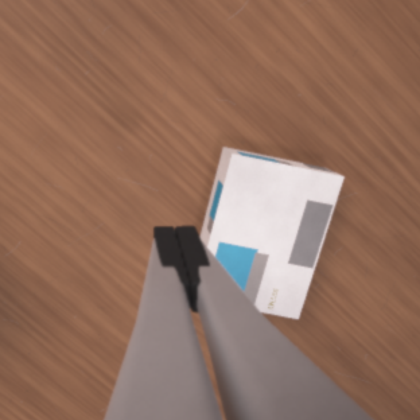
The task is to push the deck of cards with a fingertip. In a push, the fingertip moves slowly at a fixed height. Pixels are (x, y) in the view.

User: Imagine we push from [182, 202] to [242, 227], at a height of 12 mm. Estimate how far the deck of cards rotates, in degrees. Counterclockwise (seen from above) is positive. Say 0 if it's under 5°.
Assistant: 0
